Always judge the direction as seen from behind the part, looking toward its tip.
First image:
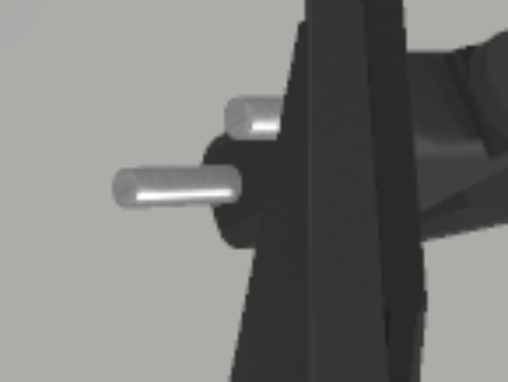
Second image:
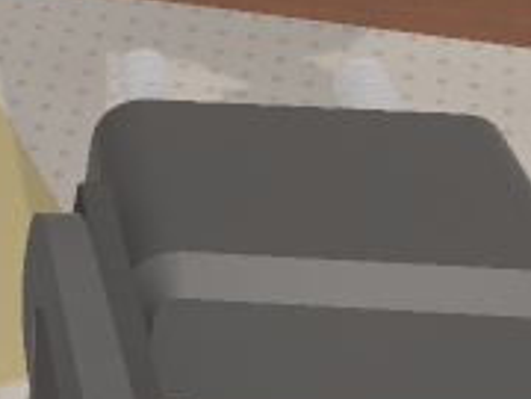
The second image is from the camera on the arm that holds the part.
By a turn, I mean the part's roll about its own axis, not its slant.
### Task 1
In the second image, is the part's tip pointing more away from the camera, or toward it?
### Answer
Away
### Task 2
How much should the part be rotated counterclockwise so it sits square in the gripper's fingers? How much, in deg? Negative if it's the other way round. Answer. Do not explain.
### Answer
0.4
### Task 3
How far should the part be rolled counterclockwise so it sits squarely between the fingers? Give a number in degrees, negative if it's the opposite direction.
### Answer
0.4
